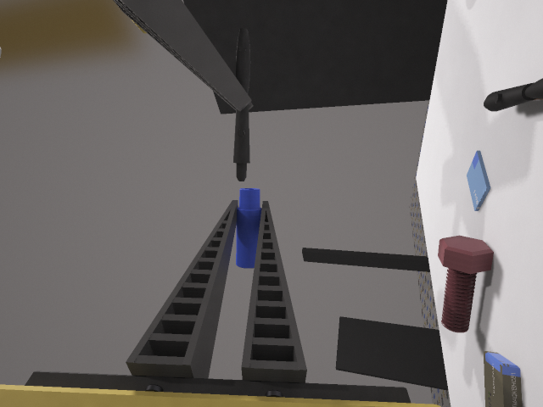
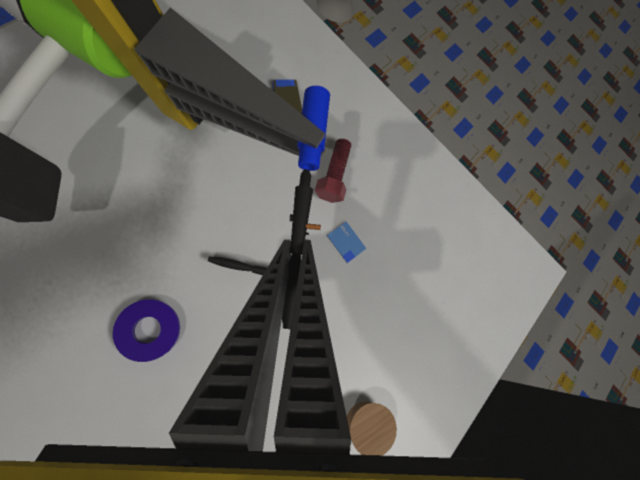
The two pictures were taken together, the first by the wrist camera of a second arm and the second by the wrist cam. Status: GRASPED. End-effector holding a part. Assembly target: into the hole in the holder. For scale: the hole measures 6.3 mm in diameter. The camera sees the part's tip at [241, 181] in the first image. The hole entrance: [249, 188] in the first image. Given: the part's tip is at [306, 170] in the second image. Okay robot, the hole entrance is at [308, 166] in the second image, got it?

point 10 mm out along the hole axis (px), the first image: [250, 171]
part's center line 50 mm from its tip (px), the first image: [242, 90]
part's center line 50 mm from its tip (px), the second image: [295, 264]
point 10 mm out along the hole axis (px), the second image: [306, 184]
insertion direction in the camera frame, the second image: [0.11, -0.97, 0.21]
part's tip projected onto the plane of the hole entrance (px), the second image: [307, 162]
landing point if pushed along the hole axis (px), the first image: [241, 188]
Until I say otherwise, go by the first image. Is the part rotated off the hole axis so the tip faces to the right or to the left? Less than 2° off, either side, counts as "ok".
ok
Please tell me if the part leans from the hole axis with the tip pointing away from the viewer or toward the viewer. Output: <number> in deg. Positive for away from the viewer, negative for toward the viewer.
0
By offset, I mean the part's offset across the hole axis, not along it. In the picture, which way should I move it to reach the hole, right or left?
right
